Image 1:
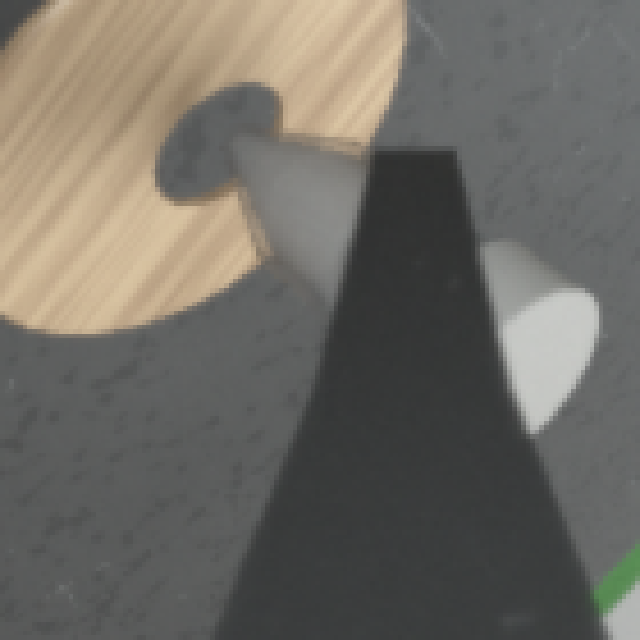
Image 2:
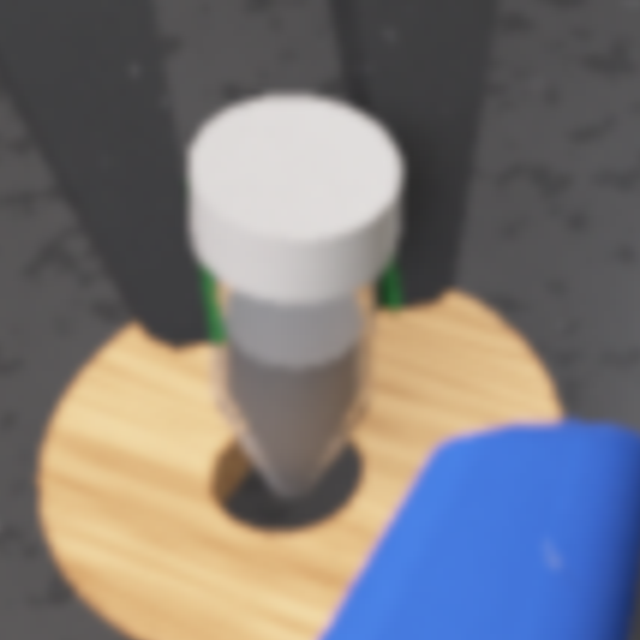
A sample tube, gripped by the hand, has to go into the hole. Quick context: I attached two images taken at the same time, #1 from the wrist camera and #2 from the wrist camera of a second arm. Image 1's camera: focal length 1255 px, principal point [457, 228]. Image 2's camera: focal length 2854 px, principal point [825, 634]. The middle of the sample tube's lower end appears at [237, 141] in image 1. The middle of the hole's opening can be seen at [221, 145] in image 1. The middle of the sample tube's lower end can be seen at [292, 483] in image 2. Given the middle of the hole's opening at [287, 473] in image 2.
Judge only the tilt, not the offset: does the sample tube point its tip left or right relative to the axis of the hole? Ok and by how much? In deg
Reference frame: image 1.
5° left
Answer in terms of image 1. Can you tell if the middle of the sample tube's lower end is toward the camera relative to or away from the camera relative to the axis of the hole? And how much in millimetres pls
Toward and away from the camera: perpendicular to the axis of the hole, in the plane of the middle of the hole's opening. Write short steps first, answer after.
Image 1: tip at [237, 141], hole at [221, 145]
Image 2: tip at [292, 483], hole at [287, 473]
Let g be the gap along the axis, d the offset away from image 1's camera, and s the offset to the right in image 1
s ≈ 1.8 mm
In image 1 it looks 0.9 mm out along the axis: 0.81 g + 0.59 d = 0.9
In image 2 it looks -1.2 mm out along the axis: 0.65 g - 0.44 d - 0.62 s = -1.2
Solving: g = 0.5 mm, d = 0.9 mm
Answer: 0.9 mm away
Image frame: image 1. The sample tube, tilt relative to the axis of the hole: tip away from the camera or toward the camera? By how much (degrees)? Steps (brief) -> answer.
If it were straight, the sample tube would be seen about 55° from end-on
It's seen about 47° from end-on
Its rear end leans 55 - 47 = 8° toward the camera, so its tip points away from the camera
Answer: 8° away
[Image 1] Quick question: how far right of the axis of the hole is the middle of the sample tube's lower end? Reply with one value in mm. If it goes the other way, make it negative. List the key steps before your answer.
Tip at [237, 141], hole at [221, 145]
Gap along the axis ≈ 0.5 mm
Pushed straight in, it lands at [235, 138]
Its miss has a component of 15.2 px right
Scale that way ≈ 8.54 px/mm
Offset = 15.2 / 8.54 = 1.8 mm
Answer: +1.8
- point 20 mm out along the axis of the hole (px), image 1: [324, 254]
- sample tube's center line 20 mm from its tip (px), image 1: [342, 228]
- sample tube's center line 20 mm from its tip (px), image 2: [293, 361]
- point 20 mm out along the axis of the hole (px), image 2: [260, 357]
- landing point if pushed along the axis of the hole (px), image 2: [292, 485]
